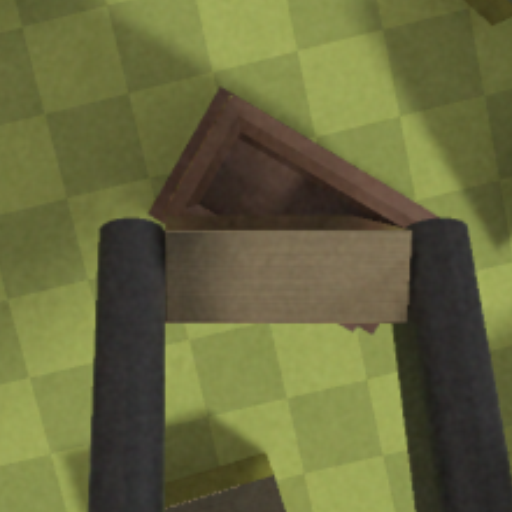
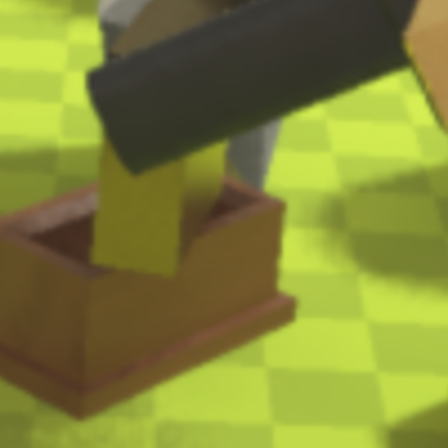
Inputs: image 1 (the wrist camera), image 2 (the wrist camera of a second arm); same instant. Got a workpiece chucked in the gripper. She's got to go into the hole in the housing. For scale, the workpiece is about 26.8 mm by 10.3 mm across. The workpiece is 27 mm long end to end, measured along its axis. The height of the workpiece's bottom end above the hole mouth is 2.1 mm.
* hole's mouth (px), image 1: (304, 217)
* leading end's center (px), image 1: (257, 250)
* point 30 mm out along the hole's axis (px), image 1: (356, 233)
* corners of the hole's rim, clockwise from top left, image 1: (241, 130), (409, 229), (364, 301), (198, 204)
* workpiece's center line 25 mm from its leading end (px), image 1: (284, 274)
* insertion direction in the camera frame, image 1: [0.00, -0.14, 0.99]
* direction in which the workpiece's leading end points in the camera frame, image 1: [0.00, -0.15, 0.99]
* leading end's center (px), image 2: (159, 225)
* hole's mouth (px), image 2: (135, 212)
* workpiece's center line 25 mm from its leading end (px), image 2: (175, 39)
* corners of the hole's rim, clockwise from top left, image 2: (19, 227), (176, 169), (245, 199), (90, 260)
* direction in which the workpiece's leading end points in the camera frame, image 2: [-0.11, 0.94, 0.33]
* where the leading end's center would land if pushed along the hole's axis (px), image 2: (158, 240)
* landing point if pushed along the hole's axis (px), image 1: (255, 248)
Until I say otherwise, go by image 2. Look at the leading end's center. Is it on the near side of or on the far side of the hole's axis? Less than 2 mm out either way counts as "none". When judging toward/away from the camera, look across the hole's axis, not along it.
near side
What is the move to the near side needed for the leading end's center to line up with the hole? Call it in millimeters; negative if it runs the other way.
-7.9
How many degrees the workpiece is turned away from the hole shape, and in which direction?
30° counterclockwise
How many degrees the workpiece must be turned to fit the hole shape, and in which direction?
30° clockwise
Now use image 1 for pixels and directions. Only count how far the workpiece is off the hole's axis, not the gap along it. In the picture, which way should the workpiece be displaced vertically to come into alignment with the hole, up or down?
Up
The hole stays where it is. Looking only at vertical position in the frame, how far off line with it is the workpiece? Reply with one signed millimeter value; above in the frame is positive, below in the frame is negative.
-4.7 mm
